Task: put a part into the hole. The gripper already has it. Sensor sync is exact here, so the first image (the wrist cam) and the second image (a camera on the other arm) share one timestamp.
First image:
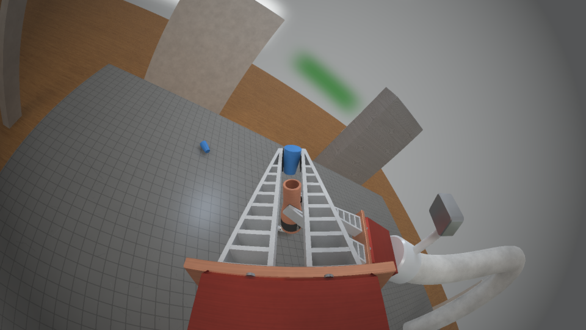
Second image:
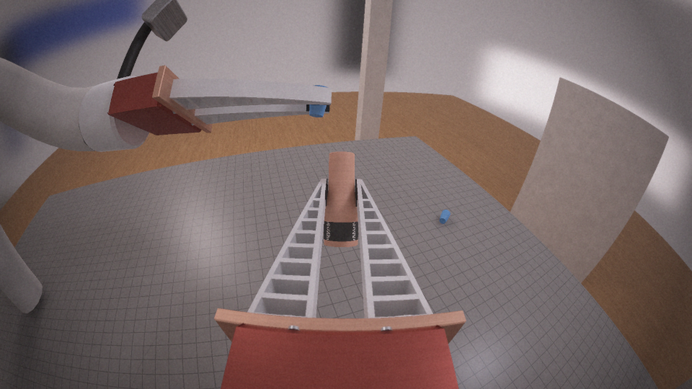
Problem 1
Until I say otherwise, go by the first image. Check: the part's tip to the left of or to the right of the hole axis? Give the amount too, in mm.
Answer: Left, 2.6 mm
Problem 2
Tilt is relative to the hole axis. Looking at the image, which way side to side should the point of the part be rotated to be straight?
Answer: Right
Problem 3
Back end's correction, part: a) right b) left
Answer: b
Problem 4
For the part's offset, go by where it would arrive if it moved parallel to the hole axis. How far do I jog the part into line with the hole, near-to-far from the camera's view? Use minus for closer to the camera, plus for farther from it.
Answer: +19.9 mm
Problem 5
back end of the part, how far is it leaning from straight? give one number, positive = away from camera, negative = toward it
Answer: +6°
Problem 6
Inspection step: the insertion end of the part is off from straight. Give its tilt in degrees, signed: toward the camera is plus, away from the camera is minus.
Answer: 6°
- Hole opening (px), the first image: x=292, y=184
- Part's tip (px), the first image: x=289, y=172
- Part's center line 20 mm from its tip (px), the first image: x=292, y=151
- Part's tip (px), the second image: x=316, y=115
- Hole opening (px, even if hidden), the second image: x=341, y=153
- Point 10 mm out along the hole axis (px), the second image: x=342, y=140
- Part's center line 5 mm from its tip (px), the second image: x=317, y=109
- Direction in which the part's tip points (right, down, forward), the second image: [-0.14, 0.99, 0.08]
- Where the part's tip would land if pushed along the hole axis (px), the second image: x=314, y=153
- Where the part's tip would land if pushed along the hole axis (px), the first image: x=289, y=197
